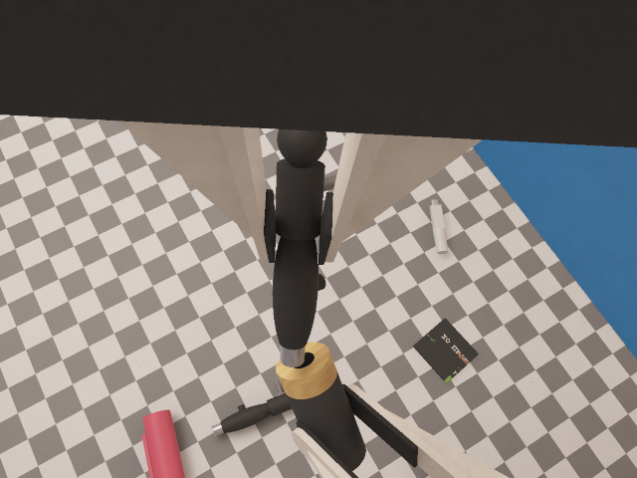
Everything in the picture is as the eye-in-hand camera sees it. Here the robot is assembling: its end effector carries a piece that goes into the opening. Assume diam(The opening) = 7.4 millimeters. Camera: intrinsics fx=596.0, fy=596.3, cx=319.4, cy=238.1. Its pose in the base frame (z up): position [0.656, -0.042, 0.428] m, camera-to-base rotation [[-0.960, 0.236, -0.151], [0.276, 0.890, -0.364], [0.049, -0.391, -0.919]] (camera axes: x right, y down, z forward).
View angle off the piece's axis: 53 deg
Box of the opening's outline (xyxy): [290, 352, 314, 368]
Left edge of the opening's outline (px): [291, 365]
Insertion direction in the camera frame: [0.30, 0.86, 0.41]
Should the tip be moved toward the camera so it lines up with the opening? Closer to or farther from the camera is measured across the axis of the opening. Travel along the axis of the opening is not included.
No
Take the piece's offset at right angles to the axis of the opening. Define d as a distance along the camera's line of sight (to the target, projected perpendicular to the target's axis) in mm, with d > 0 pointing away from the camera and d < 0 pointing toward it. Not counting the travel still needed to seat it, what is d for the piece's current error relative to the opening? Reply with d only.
-6.2
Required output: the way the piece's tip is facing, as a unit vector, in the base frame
[0.20, 0.63, -0.75]
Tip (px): [292, 360]
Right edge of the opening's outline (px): [314, 355]
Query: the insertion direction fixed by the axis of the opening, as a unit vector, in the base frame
[-0.15, 0.70, -0.70]
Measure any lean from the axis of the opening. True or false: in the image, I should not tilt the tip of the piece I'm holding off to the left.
True
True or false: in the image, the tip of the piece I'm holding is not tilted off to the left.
False
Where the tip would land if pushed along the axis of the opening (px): [298, 375]
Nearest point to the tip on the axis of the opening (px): [296, 345]
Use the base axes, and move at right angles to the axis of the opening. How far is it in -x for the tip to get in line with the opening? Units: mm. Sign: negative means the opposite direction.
2.6
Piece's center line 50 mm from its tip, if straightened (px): [227, 203]
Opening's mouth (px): [302, 360]
